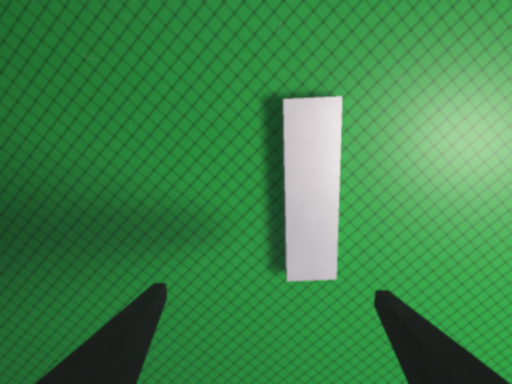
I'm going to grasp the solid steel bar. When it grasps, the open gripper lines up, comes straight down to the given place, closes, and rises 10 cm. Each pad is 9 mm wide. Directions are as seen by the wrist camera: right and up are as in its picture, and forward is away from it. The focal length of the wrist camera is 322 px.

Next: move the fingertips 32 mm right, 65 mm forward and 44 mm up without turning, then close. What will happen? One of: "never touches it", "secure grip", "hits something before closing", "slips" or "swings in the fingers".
secure grip
